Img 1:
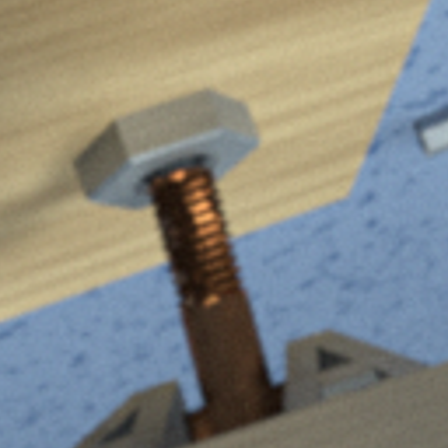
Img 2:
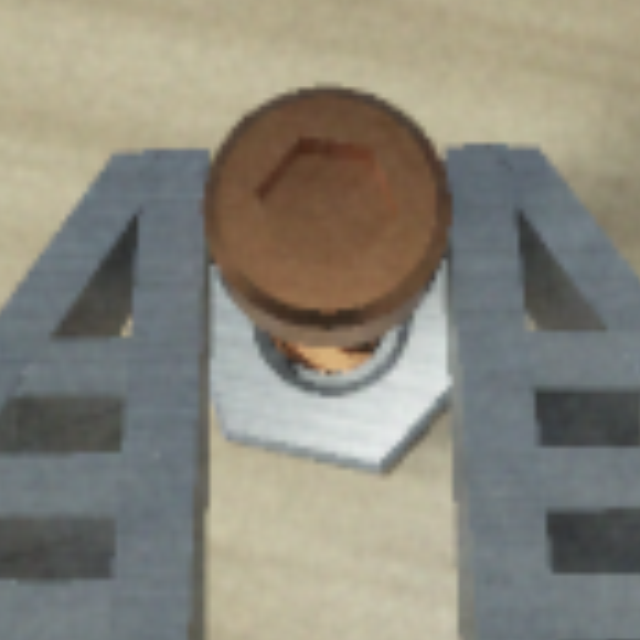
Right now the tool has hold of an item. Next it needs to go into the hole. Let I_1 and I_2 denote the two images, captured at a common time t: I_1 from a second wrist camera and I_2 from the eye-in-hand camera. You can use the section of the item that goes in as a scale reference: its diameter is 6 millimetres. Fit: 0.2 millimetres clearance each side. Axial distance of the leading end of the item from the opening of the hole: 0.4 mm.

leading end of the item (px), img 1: (180, 178)
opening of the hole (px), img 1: (176, 174)
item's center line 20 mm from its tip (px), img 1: (244, 418)
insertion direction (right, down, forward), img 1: [-0.37, -0.85, 0.38]
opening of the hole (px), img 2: (331, 316)
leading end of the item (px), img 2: (328, 312)
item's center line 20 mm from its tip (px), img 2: (327, 222)
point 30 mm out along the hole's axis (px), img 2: (254, 207)
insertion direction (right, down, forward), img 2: [0.11, 0.15, 0.98]
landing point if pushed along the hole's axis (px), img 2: (329, 314)
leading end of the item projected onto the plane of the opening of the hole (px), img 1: (178, 174)
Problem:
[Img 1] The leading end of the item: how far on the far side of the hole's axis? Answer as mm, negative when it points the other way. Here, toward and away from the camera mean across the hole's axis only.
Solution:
0.1
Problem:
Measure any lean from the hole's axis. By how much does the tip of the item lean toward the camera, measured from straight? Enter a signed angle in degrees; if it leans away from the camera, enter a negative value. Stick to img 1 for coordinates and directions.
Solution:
3°
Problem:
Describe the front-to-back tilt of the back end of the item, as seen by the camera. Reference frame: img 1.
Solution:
Leaning away from the camera
